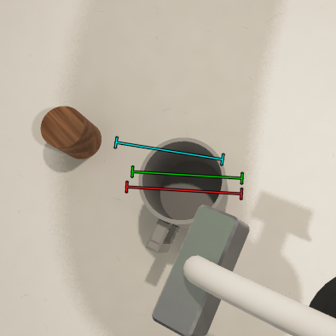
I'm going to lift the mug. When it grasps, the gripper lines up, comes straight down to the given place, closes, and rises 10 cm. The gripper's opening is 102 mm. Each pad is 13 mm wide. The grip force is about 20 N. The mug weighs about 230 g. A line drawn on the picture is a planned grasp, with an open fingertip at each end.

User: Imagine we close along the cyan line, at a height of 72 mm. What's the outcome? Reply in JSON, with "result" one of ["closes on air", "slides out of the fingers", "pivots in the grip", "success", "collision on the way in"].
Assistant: {"result": "collision on the way in"}
